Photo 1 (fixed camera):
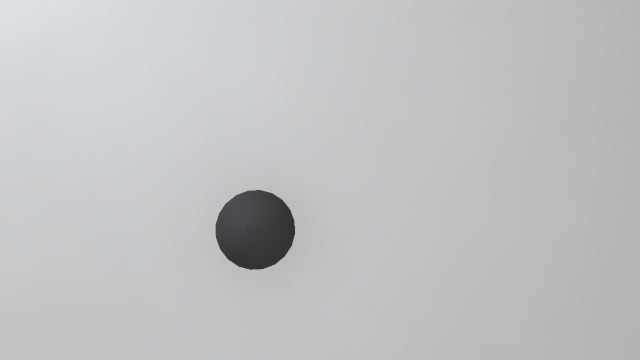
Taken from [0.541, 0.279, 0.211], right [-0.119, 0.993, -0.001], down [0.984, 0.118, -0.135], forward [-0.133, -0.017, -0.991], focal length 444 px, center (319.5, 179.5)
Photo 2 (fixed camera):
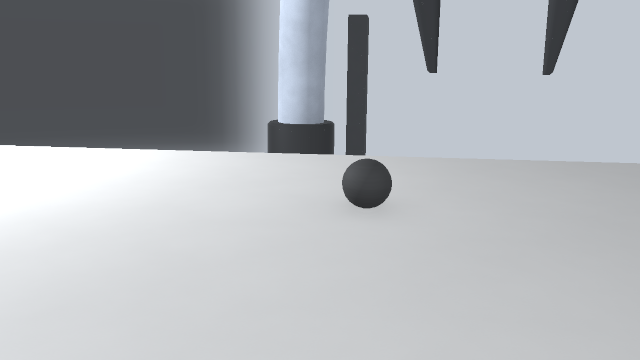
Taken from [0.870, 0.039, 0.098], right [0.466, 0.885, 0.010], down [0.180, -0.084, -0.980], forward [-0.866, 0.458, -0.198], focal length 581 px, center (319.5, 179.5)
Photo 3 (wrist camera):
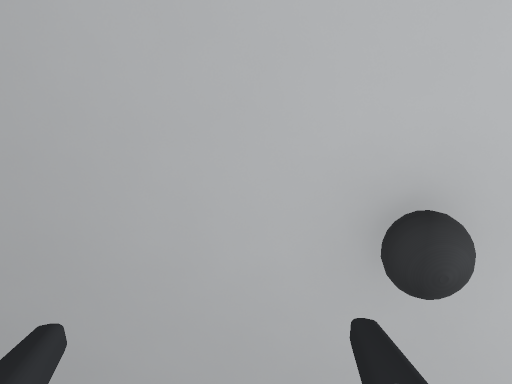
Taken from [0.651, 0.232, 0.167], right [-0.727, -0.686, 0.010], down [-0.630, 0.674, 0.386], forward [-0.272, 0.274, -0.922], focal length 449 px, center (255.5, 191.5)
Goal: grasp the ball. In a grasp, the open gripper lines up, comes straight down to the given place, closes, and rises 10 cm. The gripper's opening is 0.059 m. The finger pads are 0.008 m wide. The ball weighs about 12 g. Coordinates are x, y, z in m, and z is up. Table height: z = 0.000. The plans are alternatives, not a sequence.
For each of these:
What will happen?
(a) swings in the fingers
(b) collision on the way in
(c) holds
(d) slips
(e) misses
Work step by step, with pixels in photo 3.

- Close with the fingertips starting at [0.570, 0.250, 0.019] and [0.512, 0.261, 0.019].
Open fingertips: [377, 206] and [450, 312]
Their height above the table: 0.019 m
Way in: clear.
The fingers overlap it by 0.015 m from their tips.
Width at the pads: 0.032 m
Once gripped, the pads press on it about 15° from head-on.
Weight: about 12 g
Center of mass: [426, 254], 0.005 m horizontally from the middle of where it's gripped
The pads can hold that.
Answer: c

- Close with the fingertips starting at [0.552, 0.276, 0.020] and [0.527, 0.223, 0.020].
Open fingertips: [356, 281] and [509, 233]
Their height above the table: 0.020 m
Way in: clear.
The fingers overlap it by 0.014 m from their tips.
Width at the pads: 0.032 m
Once gripped, the pads press on it about 10° from head-on.
Weight: about 12 g
Center of mass: [426, 254], 0.000 m horizontally from the middle of where it's gripped
The pads can hold that.
Answer: c
